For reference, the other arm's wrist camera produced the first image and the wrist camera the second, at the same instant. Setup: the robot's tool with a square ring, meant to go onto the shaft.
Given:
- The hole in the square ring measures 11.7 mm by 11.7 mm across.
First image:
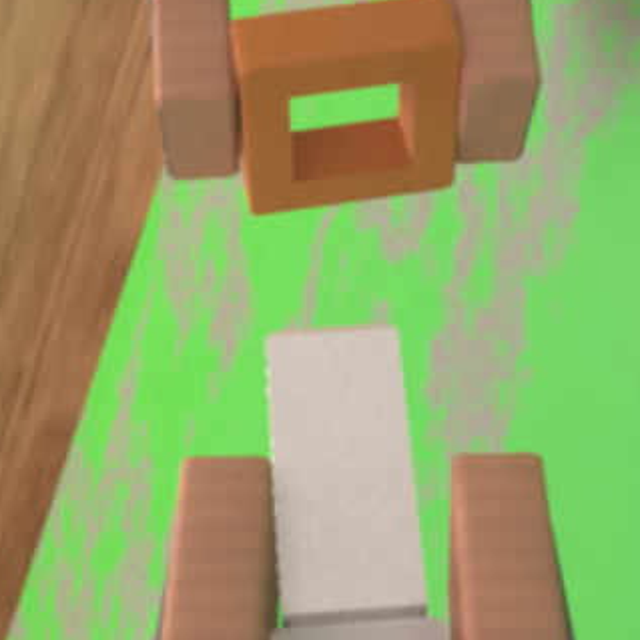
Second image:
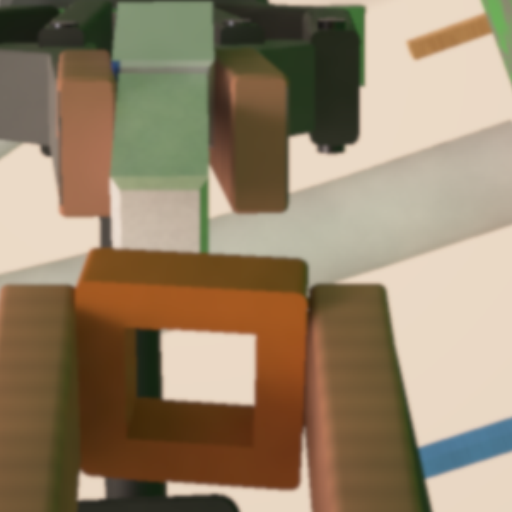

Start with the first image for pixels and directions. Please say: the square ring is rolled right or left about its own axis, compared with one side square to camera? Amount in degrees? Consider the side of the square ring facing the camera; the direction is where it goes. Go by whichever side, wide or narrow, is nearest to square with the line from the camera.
10.0° right
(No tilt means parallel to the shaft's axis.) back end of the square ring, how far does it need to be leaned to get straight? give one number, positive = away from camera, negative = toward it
-8.0°
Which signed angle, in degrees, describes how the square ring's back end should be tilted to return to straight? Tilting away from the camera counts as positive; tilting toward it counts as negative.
-8.0°
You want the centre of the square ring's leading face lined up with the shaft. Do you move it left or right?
Left
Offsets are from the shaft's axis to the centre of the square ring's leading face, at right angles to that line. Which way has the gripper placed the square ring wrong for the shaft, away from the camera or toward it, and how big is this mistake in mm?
Away from the camera, 2 mm.
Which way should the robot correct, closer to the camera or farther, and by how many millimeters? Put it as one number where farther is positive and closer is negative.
-2 mm
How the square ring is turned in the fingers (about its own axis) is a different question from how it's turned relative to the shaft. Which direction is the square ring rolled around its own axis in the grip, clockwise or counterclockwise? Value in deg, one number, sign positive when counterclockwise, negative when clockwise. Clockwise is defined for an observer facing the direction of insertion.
-0.4
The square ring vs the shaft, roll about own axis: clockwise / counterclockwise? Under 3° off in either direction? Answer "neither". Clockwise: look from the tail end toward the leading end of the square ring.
neither
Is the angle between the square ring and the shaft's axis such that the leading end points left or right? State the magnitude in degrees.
6.6° right
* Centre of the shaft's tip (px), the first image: [330, 350]
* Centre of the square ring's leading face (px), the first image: [352, 133]
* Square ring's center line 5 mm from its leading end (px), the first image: [343, 96]
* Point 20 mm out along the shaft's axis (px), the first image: [313, 156]
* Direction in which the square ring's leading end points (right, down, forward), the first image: [0.19, 0.72, -0.66]
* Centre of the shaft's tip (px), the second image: [160, 223]
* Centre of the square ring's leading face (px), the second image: [197, 348]
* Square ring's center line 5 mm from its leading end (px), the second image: [191, 376]
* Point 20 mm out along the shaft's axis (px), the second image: [156, 340]
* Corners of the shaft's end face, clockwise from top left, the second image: [119, 190], [199, 190], [199, 255], [121, 255]
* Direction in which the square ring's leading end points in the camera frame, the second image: [0.12, -0.33, 0.94]
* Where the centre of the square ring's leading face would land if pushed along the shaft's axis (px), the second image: [196, 206]
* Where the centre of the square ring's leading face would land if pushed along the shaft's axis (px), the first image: [375, 359]
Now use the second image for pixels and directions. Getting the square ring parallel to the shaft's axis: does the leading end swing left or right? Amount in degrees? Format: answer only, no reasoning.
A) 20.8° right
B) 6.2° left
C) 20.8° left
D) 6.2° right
B
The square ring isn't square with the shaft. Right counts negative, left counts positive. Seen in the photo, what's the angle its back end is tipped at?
6.2°
